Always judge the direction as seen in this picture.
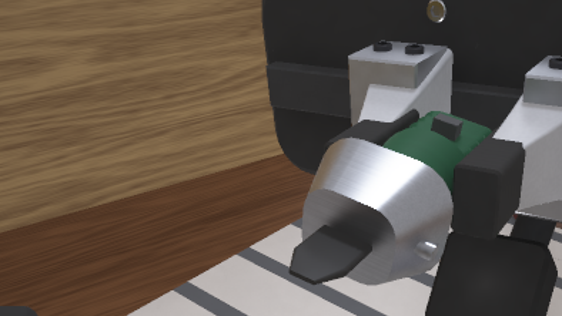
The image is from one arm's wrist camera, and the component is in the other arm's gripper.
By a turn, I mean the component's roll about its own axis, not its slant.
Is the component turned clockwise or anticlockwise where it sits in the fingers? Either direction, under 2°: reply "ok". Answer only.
Clockwise

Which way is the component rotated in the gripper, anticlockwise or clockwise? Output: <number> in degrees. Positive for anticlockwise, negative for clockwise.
-11
